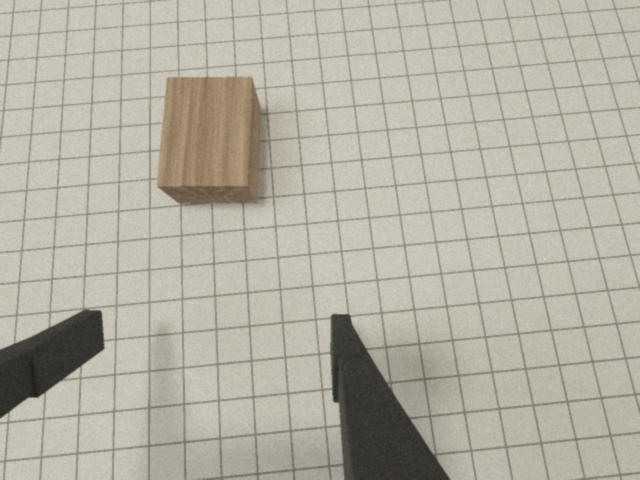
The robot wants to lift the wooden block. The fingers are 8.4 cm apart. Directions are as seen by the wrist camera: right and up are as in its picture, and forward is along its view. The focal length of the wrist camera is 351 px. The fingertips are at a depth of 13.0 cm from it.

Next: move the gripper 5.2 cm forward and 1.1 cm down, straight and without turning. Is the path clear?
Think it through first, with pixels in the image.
Path of the gripper's tip: [217, 331] to [246, 326]
Height above the table: 4.3 cm to -1.0 cm
After 4.1 cm, a finger hits the table at [153, 340].
Answer: No
